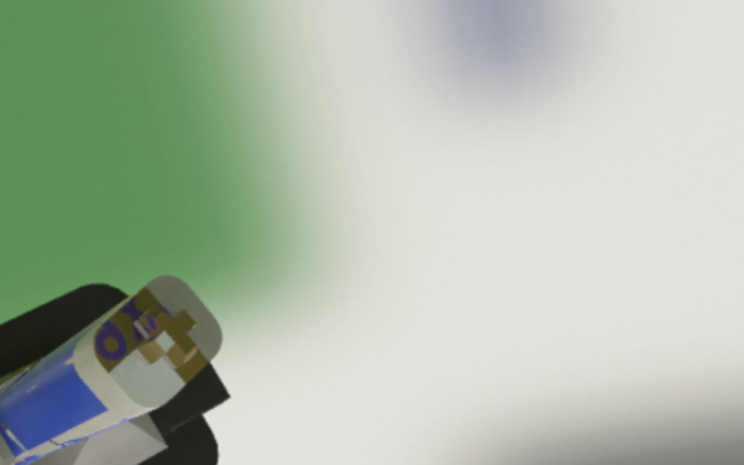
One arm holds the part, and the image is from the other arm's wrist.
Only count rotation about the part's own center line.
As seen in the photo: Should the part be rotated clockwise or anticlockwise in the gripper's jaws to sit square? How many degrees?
Clockwise, 13.5°

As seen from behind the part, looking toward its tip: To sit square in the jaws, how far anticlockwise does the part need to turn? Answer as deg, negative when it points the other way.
+13.5

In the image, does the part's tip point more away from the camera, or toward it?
Toward
